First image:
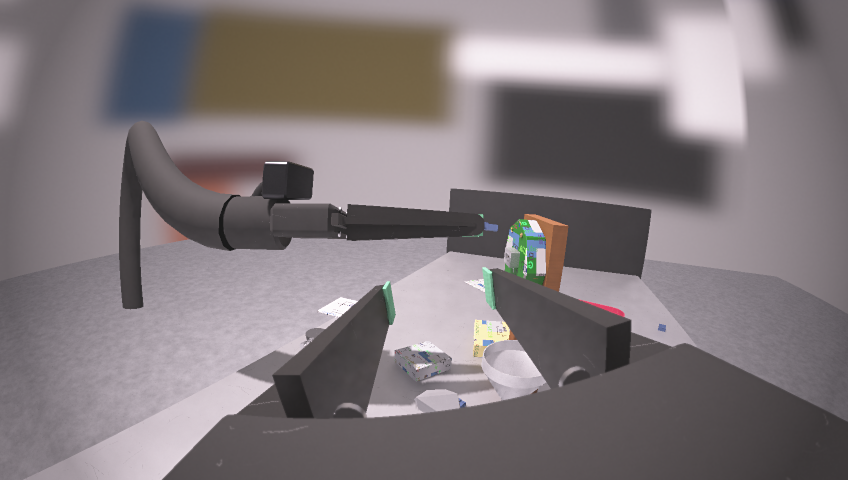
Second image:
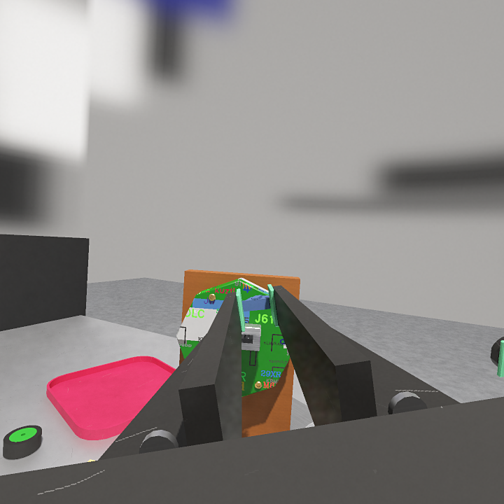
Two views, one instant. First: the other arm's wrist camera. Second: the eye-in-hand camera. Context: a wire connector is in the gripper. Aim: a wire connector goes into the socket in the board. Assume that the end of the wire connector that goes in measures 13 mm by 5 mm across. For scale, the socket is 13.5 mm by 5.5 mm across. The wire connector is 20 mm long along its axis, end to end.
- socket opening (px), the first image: x=507, y=257
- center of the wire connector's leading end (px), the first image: x=497, y=228
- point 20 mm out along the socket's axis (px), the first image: x=486, y=256
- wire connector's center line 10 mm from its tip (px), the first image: x=486, y=227
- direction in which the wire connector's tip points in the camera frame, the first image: [0.98, 0.12, -0.13]
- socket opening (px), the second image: x=242, y=338
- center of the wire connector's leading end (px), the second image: x=262, y=300
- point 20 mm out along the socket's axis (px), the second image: x=239, y=349
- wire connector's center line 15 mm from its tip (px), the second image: x=257, y=303
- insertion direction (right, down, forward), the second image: [0.05, -0.02, 1.00]
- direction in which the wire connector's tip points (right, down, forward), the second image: [0.21, 0.03, 0.98]
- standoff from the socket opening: 14.2 mm
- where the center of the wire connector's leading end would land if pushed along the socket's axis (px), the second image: x=262, y=296
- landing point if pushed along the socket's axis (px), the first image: x=513, y=229

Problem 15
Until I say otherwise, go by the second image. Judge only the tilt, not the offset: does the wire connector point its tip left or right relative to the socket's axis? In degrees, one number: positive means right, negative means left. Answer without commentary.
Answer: 9.0

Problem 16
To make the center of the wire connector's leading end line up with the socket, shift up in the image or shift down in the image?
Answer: down

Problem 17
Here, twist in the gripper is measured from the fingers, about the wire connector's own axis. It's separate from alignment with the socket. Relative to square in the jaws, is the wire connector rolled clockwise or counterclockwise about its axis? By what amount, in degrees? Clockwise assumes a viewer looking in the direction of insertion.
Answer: clockwise, 0.8°

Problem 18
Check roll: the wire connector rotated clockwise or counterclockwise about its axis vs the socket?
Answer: counterclockwise

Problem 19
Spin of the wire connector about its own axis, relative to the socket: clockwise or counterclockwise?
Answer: counterclockwise
